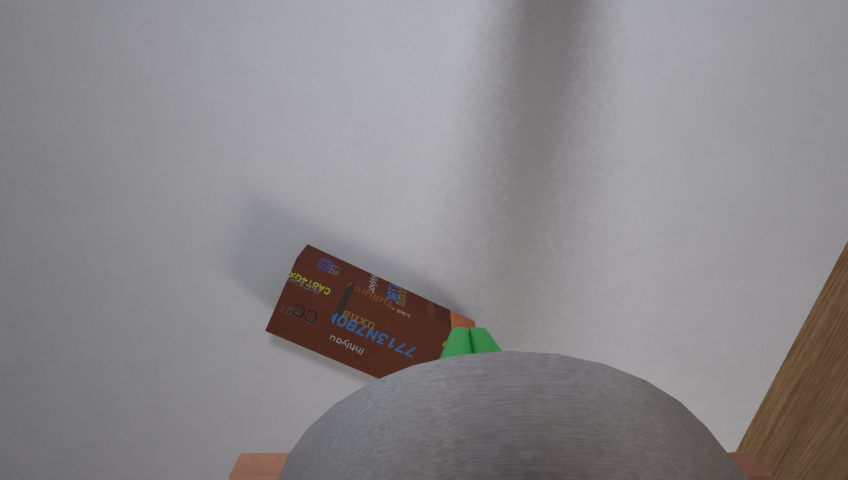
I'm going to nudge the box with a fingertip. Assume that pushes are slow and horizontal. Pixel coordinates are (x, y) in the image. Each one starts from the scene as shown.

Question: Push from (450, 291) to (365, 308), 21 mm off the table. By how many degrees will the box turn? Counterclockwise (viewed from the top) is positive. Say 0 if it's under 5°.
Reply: 16

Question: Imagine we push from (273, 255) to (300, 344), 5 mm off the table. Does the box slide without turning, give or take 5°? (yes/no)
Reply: no

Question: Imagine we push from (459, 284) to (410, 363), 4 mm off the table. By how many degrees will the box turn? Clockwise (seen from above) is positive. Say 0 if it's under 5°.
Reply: 40
